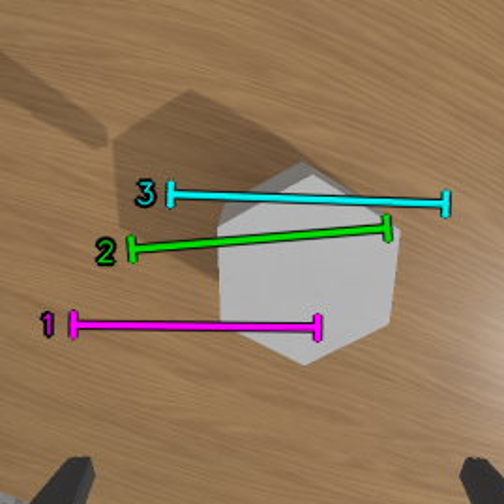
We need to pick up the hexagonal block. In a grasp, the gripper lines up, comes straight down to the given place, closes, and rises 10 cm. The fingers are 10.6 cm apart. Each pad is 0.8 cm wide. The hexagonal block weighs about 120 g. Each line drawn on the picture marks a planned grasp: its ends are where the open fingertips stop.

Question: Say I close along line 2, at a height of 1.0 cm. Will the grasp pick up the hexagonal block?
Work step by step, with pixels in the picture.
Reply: Open fingertips: (131, 249) and (387, 228)
Way in: clear.
The fingers overlap it by 2.7 cm from their tips.
Width at the pads: 6.3 cm
Once gripped, the pads press on it head-on.
Weight: about 120 g
Center of mass: (304, 260), 0.9 cm horizontally from the middle of where it's gripped
The pads can hold that.
Answer: Yes.
